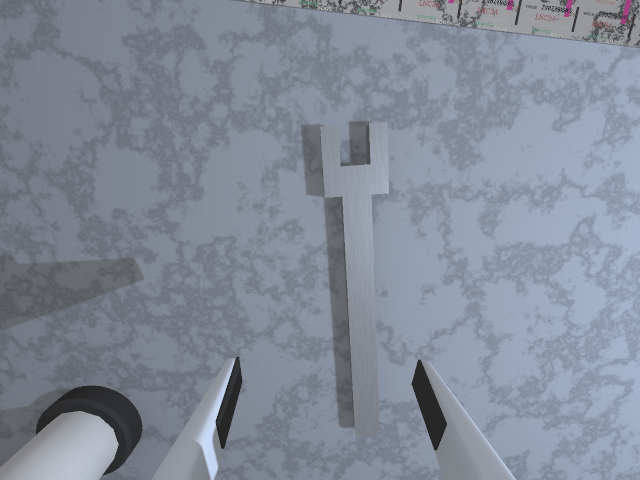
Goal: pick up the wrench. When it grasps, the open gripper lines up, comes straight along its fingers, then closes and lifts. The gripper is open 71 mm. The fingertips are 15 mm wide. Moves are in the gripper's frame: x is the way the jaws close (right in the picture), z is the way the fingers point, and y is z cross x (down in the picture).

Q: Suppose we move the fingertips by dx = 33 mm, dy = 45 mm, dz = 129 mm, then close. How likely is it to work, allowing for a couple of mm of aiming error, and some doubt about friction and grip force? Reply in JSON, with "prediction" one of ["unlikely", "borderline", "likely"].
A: {"prediction": "likely"}

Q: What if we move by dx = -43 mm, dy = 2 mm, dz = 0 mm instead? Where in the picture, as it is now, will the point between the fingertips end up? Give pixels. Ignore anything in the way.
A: [222, 371]

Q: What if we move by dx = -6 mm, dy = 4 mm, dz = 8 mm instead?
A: [312, 361]
